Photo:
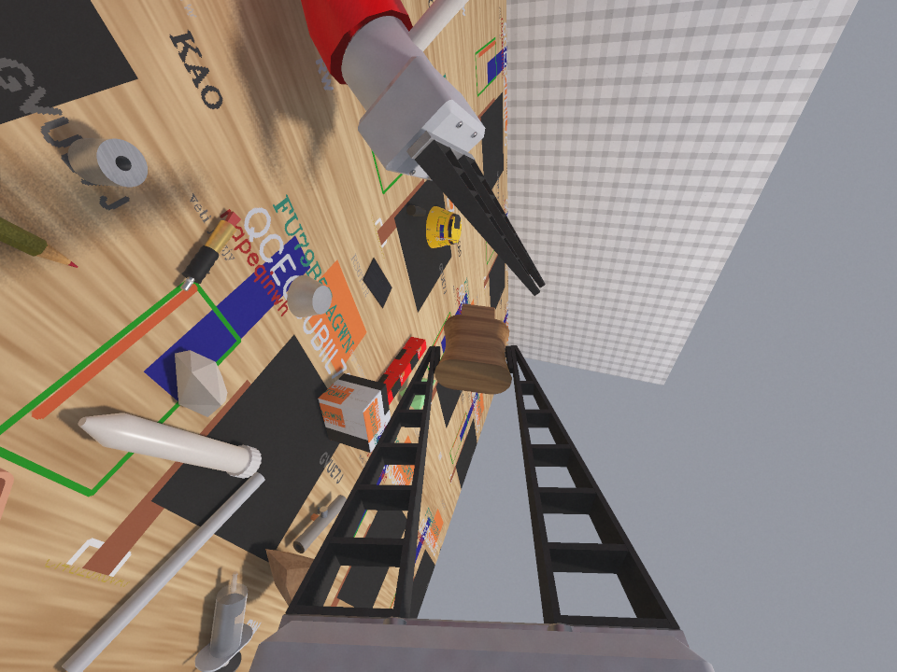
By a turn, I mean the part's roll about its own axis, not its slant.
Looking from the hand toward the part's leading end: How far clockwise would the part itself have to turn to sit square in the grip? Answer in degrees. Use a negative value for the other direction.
-8
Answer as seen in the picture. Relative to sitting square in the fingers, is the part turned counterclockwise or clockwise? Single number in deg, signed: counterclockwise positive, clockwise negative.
-8
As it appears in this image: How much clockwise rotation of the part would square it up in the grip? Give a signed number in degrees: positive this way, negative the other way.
-8
